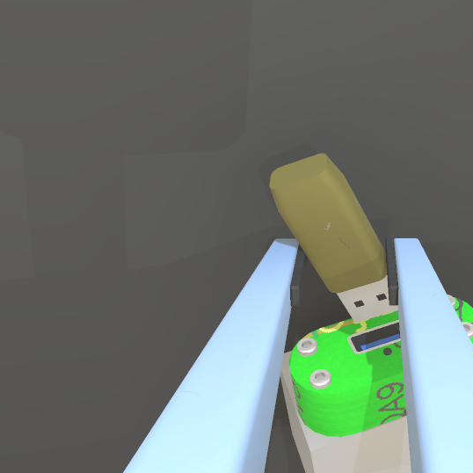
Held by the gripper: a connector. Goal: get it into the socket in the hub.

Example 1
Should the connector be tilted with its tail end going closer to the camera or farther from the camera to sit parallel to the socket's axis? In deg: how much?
5° farther
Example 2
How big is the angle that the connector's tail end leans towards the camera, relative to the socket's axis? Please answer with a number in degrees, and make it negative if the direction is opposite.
5
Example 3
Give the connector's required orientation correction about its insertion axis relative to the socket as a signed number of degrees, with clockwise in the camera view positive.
-20°
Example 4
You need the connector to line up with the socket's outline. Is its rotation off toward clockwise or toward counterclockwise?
It's off toward clockwise.
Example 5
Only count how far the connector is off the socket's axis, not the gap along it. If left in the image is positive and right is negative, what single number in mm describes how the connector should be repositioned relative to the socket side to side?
+1 mm
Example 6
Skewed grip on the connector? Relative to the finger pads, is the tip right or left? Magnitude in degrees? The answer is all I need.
22° right
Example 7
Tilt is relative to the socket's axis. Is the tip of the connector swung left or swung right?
It's swung right.
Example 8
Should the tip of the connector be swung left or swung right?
It should be swung left.
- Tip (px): (379, 308)
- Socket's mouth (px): (379, 336)
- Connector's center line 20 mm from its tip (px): (344, 249)
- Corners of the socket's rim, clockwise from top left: (350, 337), (400, 321), (408, 335), (357, 352)
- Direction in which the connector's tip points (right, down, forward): [0.36, 0.72, 0.60]
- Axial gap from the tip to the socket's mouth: 9 mm
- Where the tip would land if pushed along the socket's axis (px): (382, 338)
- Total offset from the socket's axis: 1 mm
